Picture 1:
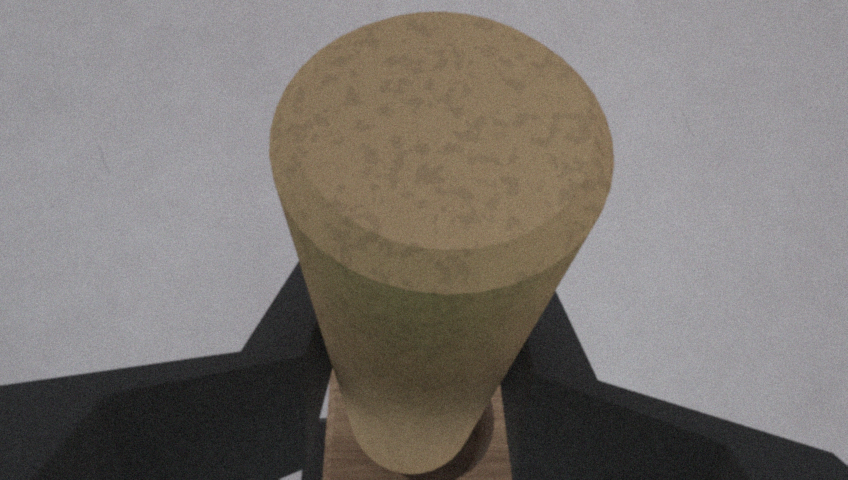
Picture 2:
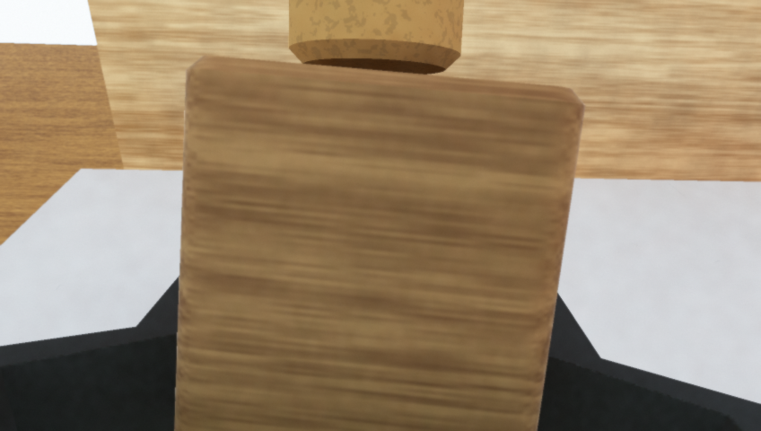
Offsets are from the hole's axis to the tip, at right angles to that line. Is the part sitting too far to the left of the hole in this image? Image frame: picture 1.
Yes
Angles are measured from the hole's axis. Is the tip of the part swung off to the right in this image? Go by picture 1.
Yes.
